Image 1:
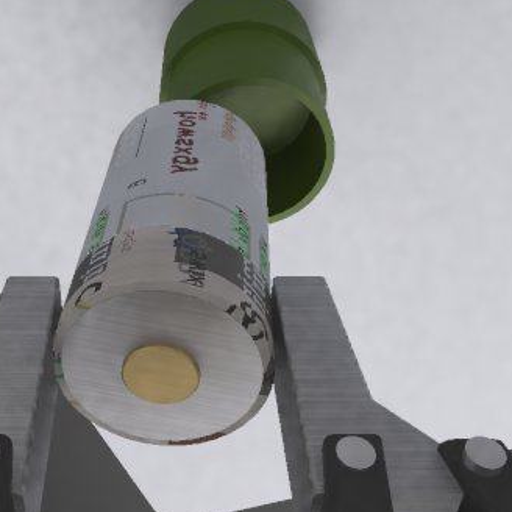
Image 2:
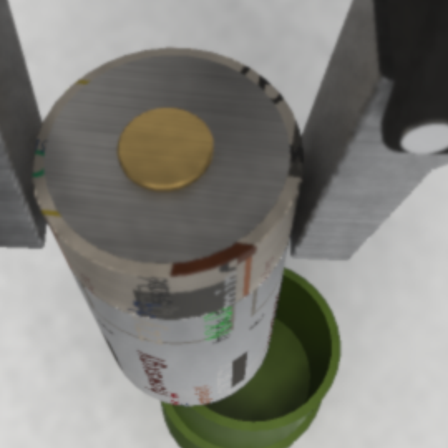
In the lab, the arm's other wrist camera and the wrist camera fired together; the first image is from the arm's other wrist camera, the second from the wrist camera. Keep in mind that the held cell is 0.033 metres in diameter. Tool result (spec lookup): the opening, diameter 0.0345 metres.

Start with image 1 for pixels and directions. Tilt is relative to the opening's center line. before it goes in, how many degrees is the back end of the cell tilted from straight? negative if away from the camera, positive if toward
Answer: +2°
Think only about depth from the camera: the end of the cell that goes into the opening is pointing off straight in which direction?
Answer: Away from the camera
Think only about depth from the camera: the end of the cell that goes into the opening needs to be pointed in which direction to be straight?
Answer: Toward the camera
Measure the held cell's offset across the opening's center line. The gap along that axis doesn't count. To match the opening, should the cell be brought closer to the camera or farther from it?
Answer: Farther
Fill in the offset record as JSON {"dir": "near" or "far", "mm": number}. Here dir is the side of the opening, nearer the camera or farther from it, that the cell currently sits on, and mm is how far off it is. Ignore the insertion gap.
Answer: {"dir": "near", "mm": 2}
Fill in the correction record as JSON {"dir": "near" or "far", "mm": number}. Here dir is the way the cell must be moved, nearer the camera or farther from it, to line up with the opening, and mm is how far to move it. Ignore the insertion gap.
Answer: {"dir": "far", "mm": 2}
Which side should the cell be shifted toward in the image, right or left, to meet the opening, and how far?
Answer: Right, 13 mm
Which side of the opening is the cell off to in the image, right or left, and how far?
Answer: Left, 13 mm
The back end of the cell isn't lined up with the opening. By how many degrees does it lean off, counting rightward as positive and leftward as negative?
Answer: -3°
